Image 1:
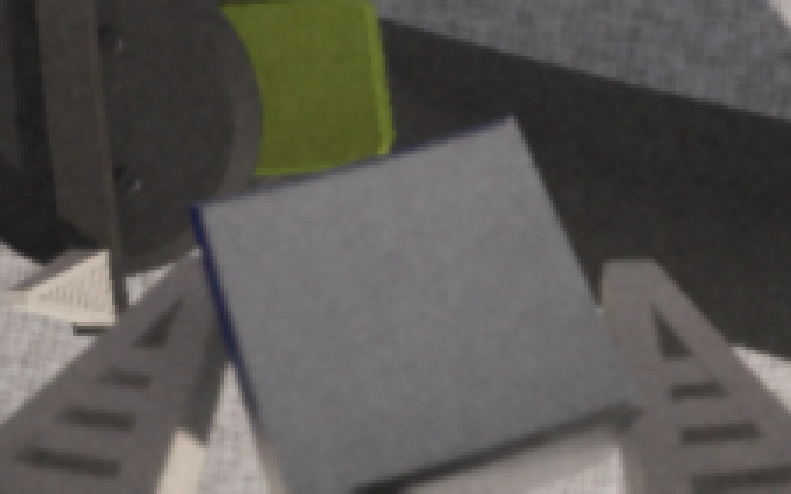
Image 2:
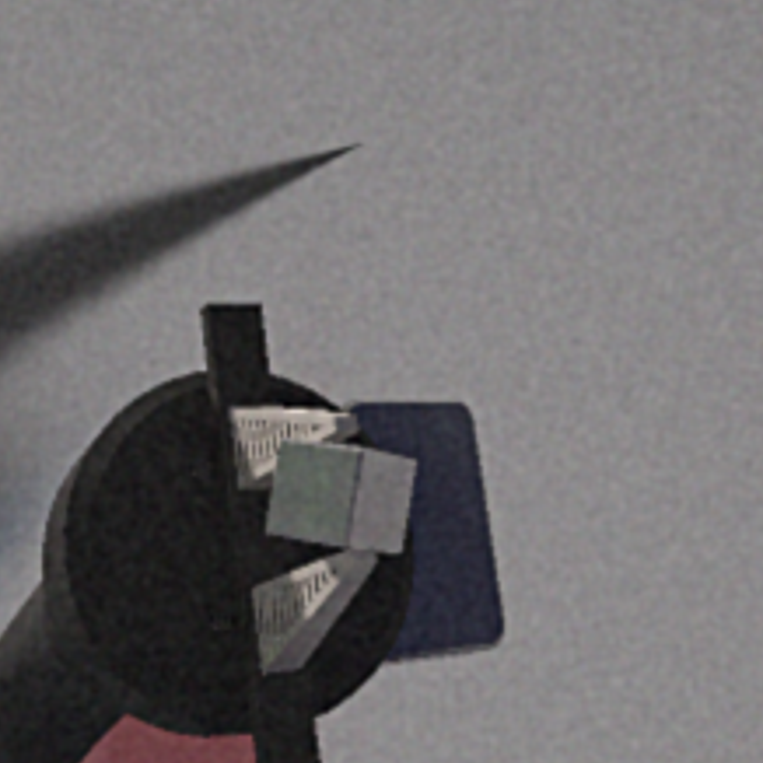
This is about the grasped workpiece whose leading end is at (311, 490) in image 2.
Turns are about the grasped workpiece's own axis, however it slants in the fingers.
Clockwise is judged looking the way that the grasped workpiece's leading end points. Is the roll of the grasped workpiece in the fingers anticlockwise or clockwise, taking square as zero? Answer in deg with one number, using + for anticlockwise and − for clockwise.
19

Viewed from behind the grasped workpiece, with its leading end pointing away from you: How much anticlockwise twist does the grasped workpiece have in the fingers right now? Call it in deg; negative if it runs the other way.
19

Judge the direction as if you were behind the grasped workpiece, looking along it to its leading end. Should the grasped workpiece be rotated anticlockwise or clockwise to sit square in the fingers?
clockwise
